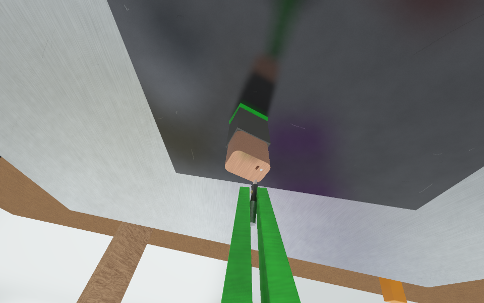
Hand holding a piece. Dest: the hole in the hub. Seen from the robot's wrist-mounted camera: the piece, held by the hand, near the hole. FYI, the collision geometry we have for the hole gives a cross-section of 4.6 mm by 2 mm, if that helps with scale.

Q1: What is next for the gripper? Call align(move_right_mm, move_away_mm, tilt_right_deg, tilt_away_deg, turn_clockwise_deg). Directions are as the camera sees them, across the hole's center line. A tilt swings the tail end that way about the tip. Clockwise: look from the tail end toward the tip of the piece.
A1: align(2.0, -3.0, 5, -9, -2)
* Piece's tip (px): (255, 180)
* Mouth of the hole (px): (257, 167)
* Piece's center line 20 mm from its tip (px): (253, 203)
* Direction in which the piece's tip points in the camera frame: [0.11, -0.69, 0.71]
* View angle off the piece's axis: 52.0°
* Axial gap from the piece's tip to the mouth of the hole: 12 mm
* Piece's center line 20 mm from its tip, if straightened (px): (255, 200)
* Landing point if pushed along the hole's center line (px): (254, 170)
